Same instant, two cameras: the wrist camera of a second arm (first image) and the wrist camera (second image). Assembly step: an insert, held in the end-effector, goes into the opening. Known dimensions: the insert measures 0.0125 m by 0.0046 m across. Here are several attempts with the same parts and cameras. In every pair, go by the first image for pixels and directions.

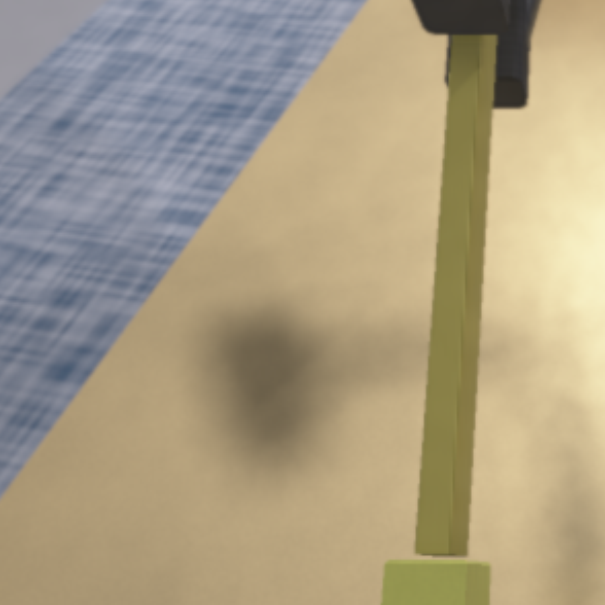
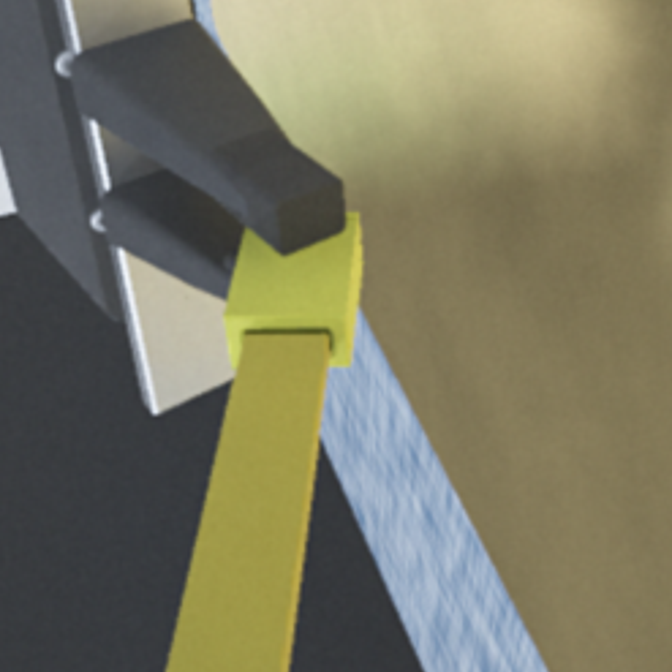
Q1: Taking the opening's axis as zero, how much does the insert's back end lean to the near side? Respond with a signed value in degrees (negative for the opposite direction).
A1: 0

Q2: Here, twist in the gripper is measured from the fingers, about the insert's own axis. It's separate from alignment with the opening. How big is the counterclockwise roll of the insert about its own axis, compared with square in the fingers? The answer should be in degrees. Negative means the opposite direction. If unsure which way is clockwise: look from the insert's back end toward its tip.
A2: 0

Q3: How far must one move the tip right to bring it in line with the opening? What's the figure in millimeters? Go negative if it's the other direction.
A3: 0.0

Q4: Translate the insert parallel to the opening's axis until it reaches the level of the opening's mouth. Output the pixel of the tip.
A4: [441, 561]

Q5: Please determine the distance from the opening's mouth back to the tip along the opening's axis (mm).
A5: 0.7

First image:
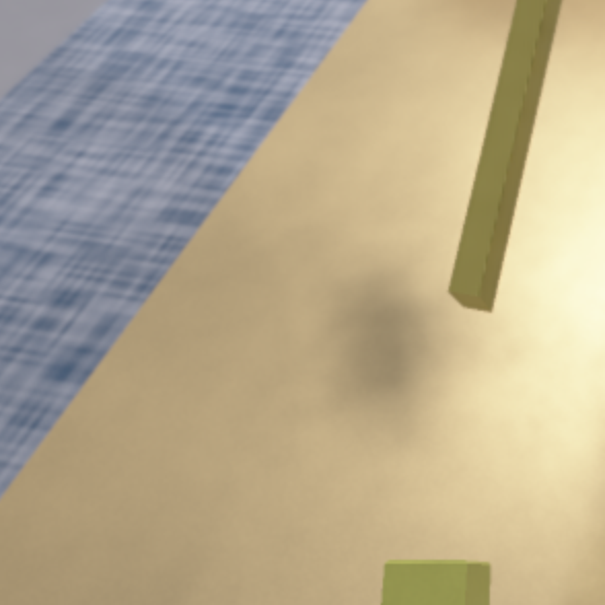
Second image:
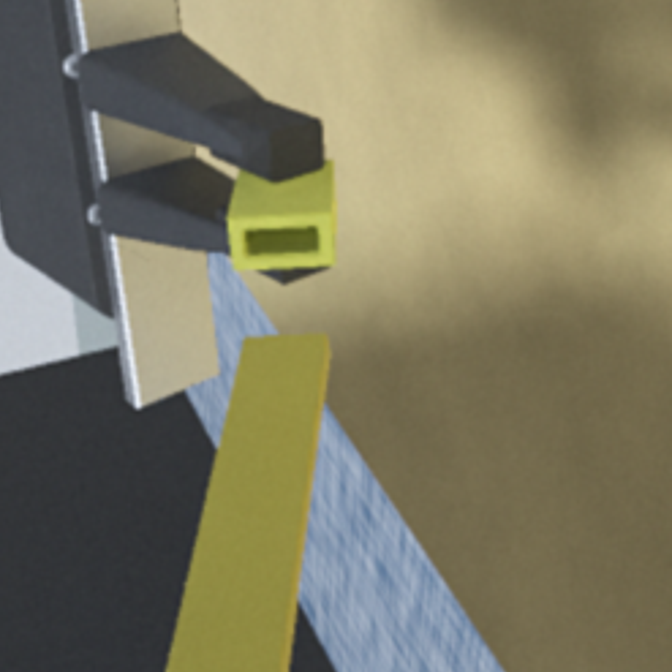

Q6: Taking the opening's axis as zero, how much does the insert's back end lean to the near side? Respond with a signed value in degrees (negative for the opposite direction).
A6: 7

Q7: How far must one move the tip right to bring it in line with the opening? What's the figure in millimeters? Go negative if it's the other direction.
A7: -1.8

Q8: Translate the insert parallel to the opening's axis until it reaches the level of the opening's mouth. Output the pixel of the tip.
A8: [455, 561]

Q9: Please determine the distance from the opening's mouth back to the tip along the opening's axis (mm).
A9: 36.3

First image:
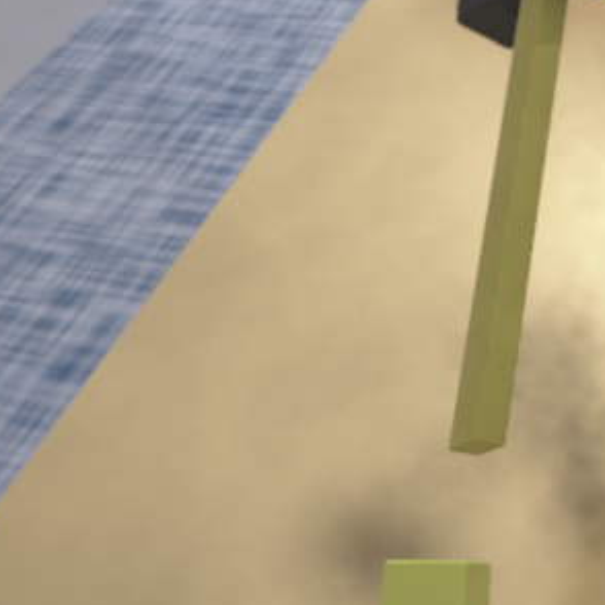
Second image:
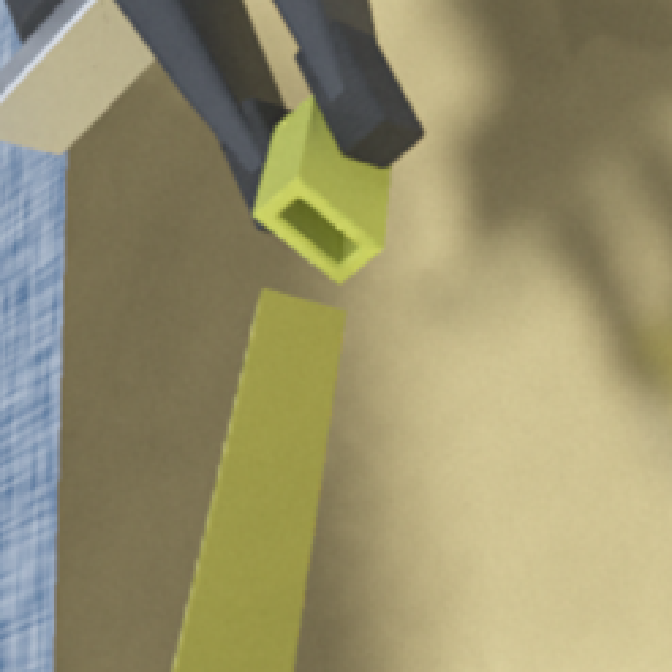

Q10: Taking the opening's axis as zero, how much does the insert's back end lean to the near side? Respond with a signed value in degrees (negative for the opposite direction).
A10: -2

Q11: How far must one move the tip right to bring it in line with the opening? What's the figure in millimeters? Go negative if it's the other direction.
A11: -3.6

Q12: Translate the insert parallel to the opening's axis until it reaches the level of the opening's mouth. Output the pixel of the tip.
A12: [469, 561]

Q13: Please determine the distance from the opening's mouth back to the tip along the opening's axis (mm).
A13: 15.1
